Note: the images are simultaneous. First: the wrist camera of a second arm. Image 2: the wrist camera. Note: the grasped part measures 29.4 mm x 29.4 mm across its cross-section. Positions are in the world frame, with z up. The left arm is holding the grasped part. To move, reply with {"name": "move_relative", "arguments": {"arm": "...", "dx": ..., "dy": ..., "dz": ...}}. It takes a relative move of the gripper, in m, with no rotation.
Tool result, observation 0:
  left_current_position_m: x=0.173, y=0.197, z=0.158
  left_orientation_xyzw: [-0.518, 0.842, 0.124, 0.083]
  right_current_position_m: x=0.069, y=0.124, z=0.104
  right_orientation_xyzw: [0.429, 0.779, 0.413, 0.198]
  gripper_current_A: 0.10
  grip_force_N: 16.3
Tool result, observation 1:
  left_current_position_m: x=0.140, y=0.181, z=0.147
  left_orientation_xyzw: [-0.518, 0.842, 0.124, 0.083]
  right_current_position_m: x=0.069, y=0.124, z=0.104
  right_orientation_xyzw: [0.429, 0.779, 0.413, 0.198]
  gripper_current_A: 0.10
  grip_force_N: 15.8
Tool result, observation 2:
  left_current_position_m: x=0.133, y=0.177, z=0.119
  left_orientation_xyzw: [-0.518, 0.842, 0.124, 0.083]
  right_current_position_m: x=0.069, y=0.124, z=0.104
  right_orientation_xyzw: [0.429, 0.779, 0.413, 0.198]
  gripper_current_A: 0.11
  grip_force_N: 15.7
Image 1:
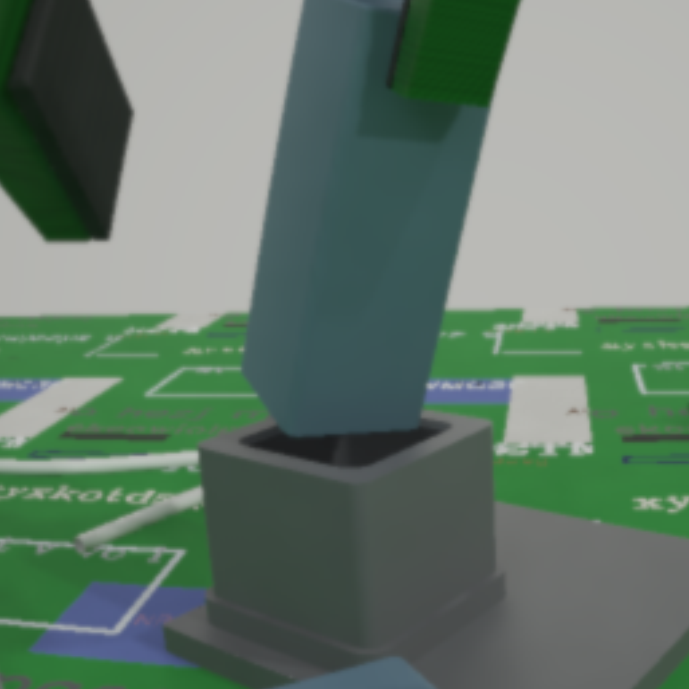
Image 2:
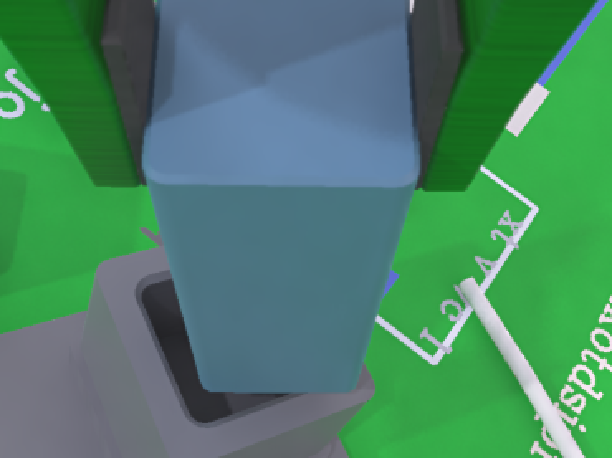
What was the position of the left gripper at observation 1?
x=0.140, y=0.181, z=0.147
